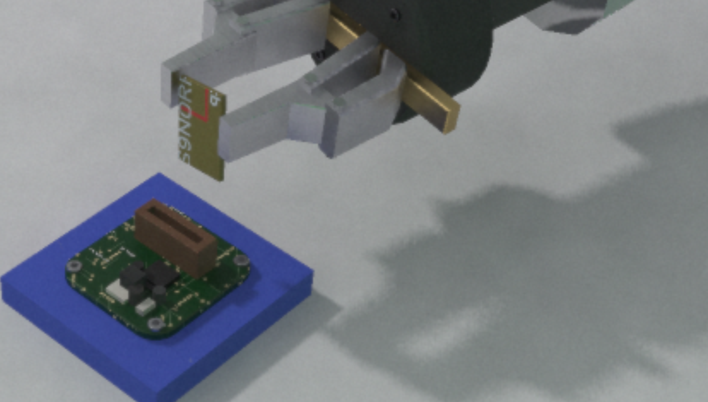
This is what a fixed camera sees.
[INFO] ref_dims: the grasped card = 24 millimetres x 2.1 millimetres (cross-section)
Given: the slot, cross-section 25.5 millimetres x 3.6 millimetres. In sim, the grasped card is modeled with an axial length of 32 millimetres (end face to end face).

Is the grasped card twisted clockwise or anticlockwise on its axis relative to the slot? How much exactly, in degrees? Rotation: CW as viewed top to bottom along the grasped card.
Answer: Clockwise, 10°
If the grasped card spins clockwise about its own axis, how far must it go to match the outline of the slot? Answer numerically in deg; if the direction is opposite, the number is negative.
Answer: -10
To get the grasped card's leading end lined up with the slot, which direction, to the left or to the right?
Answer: Left
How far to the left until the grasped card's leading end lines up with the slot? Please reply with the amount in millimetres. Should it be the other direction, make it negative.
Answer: 8.4
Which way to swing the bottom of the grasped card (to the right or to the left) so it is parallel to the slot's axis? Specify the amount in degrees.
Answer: Left, 1°
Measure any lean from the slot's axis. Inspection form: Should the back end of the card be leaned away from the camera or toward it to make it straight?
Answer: The back end should be leaned 15° toward the camera.
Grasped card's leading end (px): [200, 169]
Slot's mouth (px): [175, 224]
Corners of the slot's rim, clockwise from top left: [147, 210], [153, 205], [204, 238], [197, 243]
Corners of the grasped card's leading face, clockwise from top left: [178, 159], [182, 157], [224, 181], [219, 182]
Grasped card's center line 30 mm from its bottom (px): [202, 90]
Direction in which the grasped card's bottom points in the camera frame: [-0.01, 0.86, 0.51]
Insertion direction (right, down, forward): [-0.02, 0.70, 0.72]
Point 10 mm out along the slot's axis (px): [176, 203]
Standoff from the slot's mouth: 24.7 mm
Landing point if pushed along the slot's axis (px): [198, 221]
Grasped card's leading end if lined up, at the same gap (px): [176, 172]
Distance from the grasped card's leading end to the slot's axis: 8.6 mm
